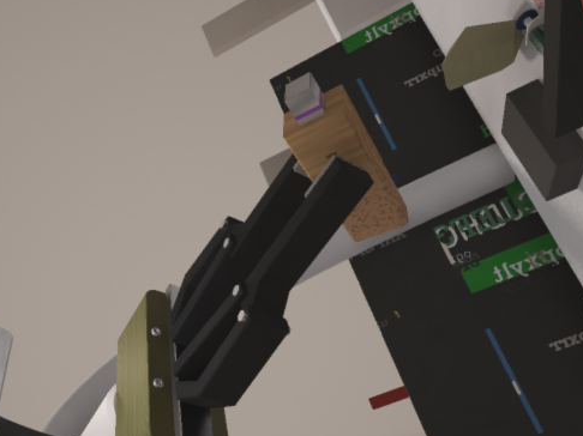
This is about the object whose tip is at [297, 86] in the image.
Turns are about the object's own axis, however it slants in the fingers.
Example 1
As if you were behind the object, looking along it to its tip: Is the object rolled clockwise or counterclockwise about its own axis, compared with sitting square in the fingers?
counterclockwise
